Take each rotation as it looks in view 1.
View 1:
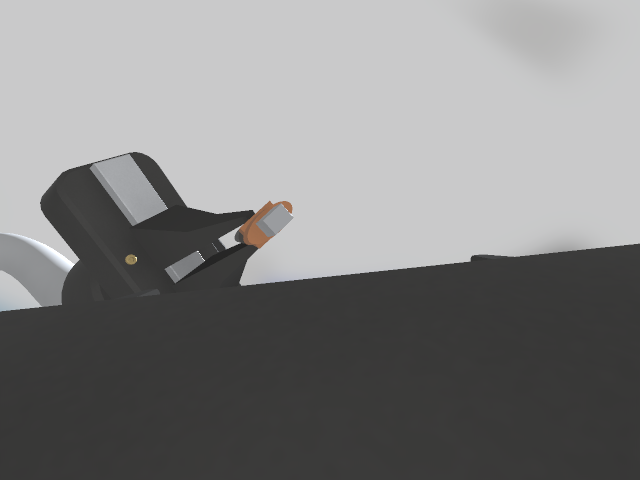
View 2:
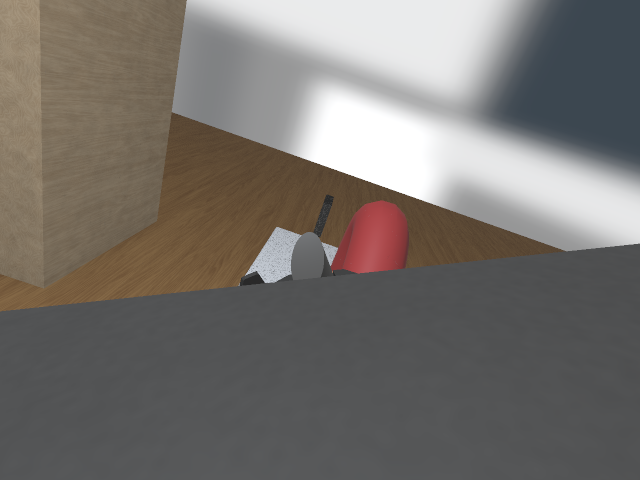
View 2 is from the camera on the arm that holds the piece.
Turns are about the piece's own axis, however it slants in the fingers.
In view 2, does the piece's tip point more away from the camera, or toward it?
Away
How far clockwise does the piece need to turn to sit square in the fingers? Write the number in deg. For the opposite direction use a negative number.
10
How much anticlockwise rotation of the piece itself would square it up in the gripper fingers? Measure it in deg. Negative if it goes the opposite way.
-10
